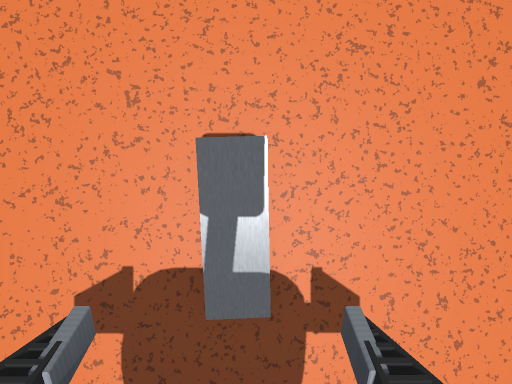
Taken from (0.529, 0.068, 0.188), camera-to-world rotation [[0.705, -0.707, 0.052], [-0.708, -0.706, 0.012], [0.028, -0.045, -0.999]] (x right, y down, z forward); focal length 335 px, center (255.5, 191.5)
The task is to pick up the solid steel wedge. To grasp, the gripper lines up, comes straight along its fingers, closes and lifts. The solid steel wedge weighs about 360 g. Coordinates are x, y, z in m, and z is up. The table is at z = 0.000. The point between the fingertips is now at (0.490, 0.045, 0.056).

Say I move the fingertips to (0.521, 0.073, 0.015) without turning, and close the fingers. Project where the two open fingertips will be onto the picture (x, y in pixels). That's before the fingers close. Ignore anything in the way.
(135, 210) and (321, 212)

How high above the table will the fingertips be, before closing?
0.015 m

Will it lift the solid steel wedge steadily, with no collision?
Yes
